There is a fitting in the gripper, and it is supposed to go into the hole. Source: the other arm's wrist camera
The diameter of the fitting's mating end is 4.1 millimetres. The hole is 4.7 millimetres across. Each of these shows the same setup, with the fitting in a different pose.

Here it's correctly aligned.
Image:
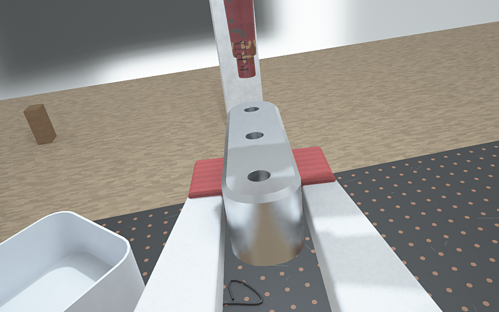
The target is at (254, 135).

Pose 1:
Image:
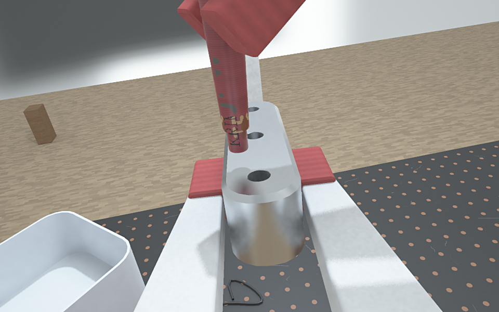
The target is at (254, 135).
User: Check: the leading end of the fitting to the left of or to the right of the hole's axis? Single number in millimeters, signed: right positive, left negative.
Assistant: -3.9
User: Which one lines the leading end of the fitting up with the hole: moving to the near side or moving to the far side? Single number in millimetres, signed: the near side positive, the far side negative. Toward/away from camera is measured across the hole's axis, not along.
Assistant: -16.0
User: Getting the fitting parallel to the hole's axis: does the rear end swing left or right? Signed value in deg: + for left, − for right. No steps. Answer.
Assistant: 1
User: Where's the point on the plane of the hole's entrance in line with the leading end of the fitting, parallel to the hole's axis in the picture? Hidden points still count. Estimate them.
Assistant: (241, 166)
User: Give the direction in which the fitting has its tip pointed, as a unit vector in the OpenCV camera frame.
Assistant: [0.09, 0.88, 0.47]

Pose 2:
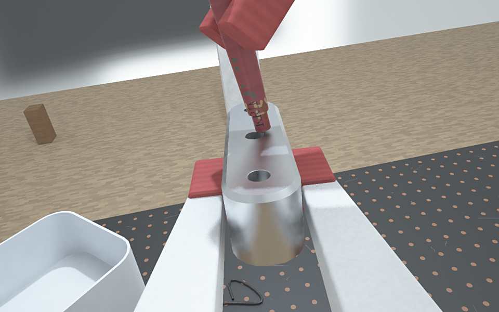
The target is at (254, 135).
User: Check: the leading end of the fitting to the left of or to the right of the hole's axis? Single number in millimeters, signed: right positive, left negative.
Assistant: 2.5
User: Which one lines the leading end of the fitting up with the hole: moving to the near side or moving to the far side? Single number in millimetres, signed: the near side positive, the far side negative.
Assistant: 1.7
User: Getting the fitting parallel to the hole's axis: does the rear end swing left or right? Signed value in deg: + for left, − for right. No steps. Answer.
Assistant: -9
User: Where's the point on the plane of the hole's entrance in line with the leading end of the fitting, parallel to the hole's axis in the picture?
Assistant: (263, 131)
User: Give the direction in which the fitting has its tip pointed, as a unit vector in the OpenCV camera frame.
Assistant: [0.27, 0.88, 0.39]

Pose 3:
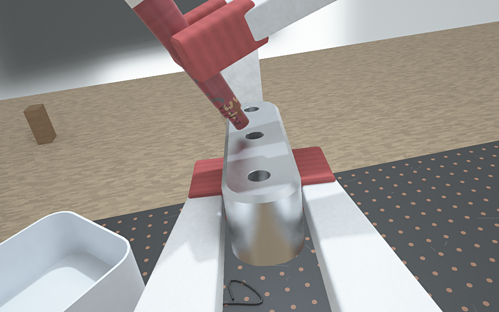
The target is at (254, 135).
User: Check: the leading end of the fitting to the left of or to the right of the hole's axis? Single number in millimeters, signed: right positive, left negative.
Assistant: -2.6
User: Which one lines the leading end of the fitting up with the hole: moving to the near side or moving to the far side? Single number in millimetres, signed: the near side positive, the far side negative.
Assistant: 2.2
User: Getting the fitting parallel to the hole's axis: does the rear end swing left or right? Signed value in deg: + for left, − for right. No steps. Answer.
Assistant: -26
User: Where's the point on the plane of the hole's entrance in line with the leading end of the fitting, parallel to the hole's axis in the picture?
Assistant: (244, 133)
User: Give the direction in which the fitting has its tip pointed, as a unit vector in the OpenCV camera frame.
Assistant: [0.53, 0.68, 0.50]

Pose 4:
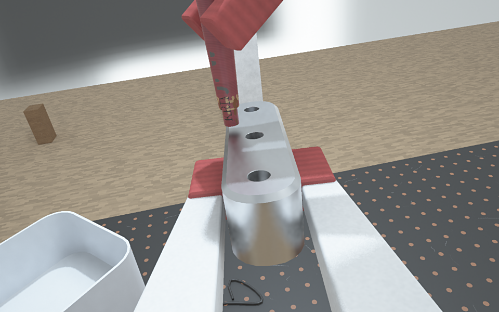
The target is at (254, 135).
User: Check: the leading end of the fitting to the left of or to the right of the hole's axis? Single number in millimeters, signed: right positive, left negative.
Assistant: -5.4
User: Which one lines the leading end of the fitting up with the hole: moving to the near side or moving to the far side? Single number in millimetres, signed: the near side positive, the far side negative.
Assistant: 6.0
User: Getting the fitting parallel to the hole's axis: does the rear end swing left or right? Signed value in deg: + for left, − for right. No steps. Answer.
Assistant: -1
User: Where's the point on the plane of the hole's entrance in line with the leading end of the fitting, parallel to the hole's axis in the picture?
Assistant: (232, 129)
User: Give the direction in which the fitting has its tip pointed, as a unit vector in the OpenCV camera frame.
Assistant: [0.12, 0.90, 0.43]
